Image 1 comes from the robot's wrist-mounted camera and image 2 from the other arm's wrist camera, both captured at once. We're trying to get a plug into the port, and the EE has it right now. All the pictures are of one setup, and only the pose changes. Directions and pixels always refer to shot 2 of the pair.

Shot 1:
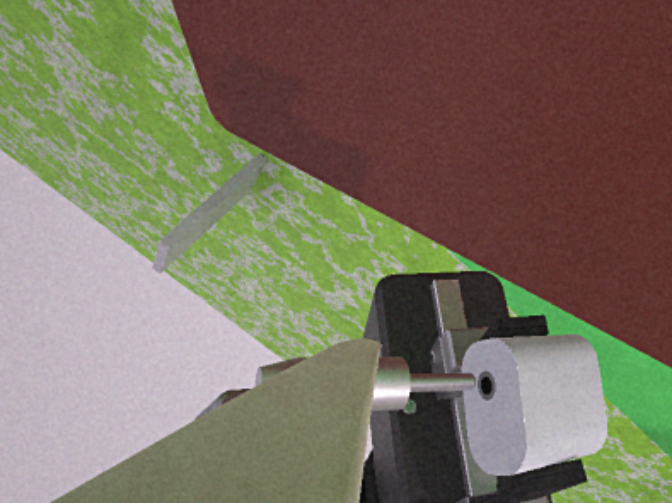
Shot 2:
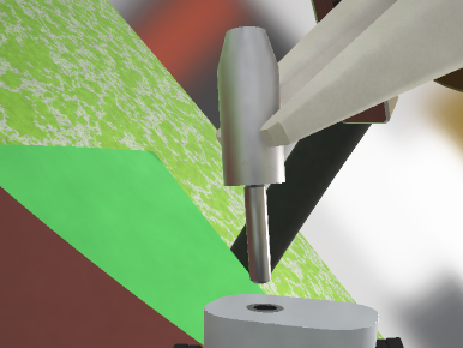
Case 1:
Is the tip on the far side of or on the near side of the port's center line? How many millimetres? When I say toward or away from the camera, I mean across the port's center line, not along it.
far side, 1.4 mm
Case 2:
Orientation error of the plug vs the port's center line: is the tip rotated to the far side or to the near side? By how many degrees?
far side, 4°
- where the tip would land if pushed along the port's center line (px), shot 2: [260, 305]

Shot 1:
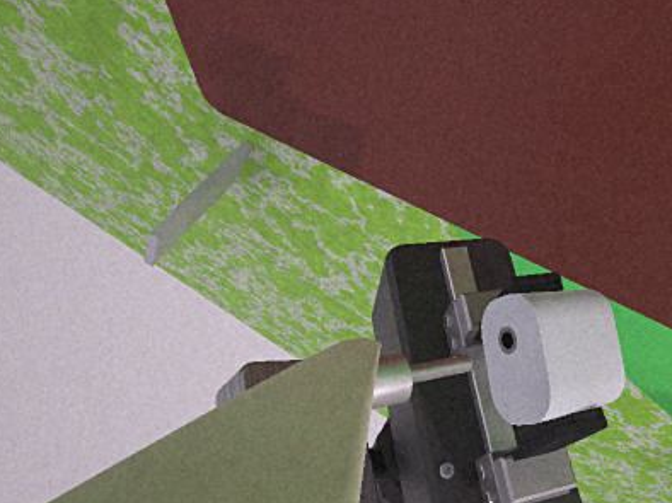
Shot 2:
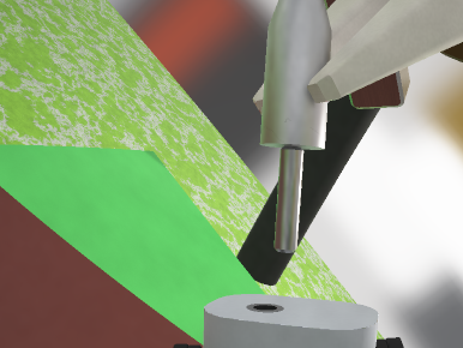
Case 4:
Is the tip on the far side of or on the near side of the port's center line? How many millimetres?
near side, 3.3 mm
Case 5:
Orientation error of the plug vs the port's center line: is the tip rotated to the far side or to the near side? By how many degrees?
far side, 3°
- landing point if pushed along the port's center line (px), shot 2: [282, 312]

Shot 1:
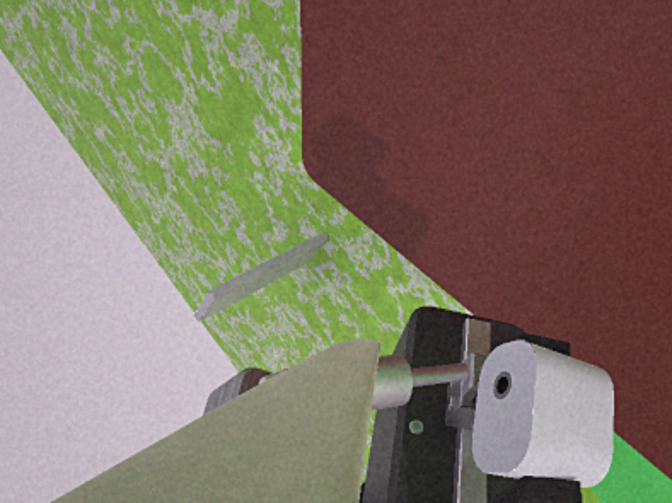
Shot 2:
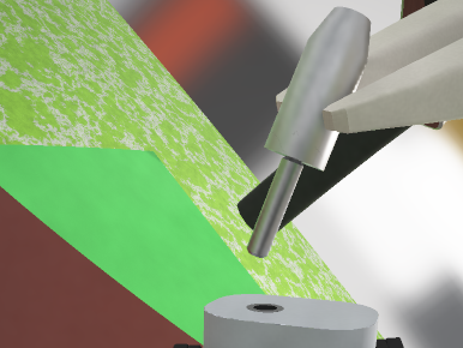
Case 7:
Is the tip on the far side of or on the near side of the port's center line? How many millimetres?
near side, 1.7 mm
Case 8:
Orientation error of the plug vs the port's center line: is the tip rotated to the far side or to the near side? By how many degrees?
far side, 5°
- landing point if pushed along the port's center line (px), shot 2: [253, 309]

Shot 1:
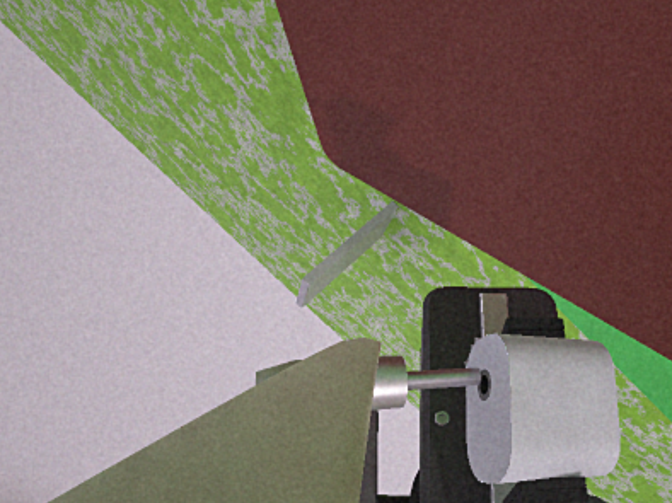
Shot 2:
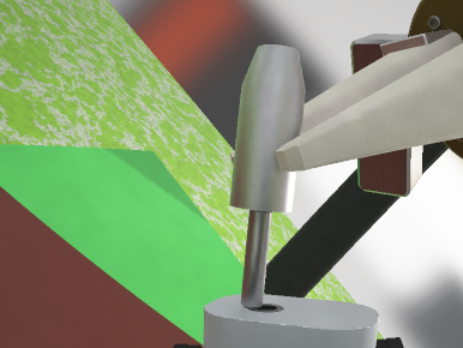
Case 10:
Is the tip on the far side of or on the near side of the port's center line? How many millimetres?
near side, 0.9 mm
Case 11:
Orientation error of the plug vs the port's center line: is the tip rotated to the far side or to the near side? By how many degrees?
far side, 5°
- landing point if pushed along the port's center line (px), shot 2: [251, 308]

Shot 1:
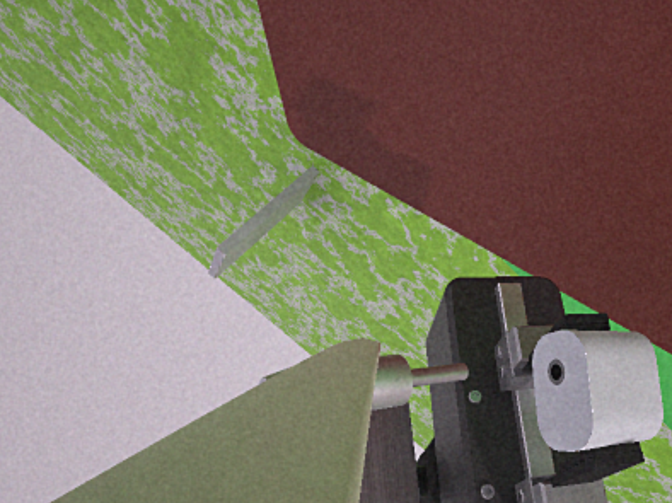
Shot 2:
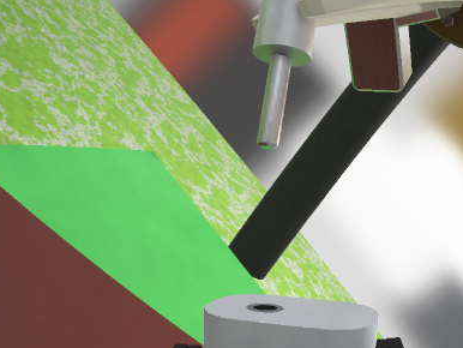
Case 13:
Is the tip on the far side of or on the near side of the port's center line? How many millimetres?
far side, 0.8 mm
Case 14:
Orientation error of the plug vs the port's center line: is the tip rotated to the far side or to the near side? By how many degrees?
near side, 4°
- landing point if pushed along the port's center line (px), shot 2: [260, 306]

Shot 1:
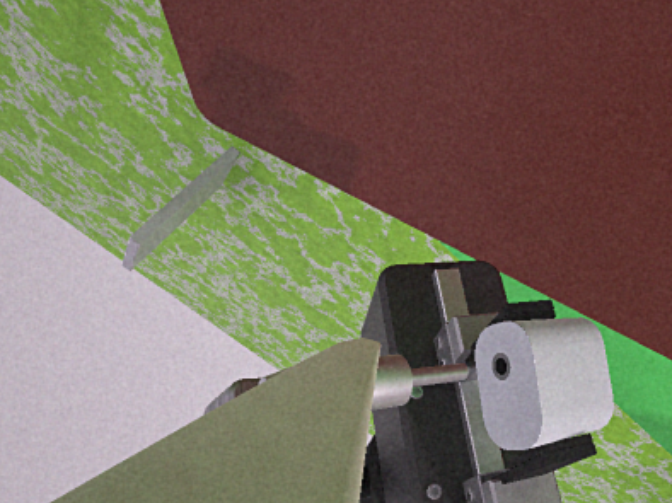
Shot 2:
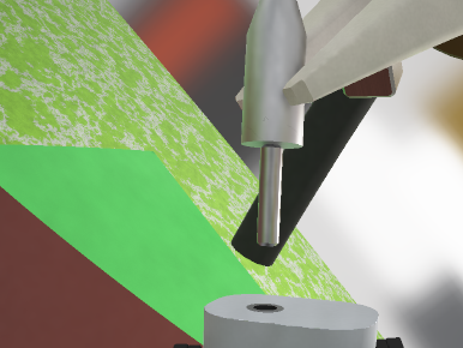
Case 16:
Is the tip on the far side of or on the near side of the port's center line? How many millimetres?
0.0 mm
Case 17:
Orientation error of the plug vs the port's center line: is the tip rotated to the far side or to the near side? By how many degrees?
0°
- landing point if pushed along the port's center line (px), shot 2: [265, 307]
